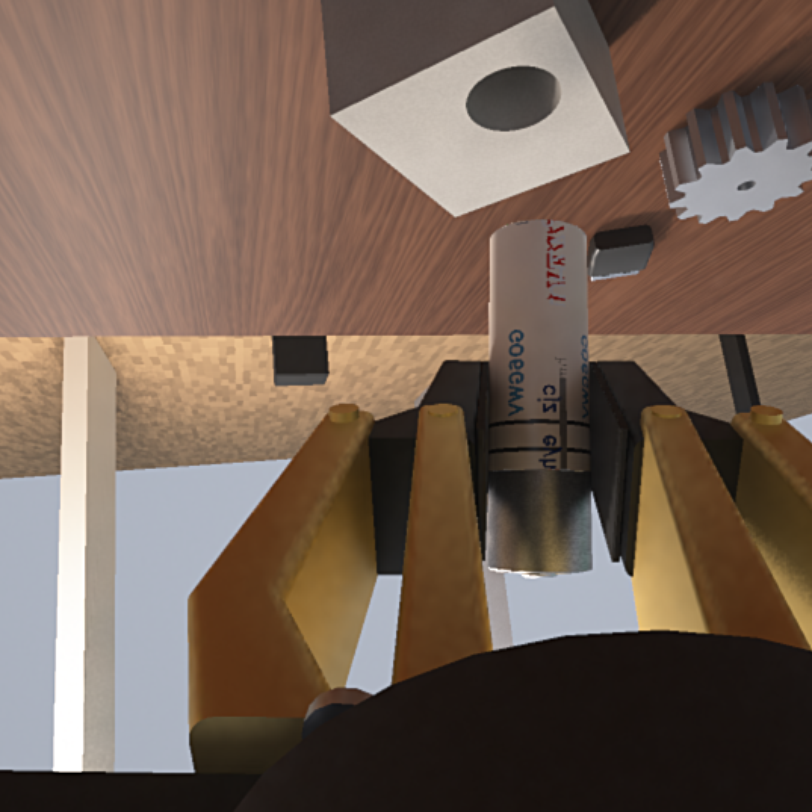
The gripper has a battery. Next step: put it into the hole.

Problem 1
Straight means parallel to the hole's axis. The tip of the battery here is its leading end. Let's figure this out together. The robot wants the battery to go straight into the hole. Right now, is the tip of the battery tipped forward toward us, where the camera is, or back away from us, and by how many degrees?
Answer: Forward toward us, 2.7 degrees.
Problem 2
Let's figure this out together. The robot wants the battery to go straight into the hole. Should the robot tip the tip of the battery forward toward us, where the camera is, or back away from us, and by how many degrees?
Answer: Back away from us, 2.7 degrees.
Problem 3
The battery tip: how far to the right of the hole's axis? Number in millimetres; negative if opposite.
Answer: 0.5
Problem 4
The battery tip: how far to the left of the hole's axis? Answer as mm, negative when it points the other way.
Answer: -0.5
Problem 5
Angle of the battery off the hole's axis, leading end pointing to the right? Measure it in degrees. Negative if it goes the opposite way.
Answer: 8.2
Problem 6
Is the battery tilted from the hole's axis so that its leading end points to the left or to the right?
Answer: Right
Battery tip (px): (538, 238)
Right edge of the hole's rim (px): (561, 90)
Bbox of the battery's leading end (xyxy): [490, 218, 586, 256]
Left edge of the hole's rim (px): (466, 110)
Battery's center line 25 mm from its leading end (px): (538, 350)
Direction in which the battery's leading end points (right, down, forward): [0.01, -0.99, 0.17]
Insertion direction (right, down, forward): [-0.13, -0.96, 0.23]
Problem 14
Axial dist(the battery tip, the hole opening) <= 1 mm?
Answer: No
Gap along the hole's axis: 35.1 mm
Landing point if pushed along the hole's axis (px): (516, 100)
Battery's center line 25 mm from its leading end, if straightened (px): (555, 347)
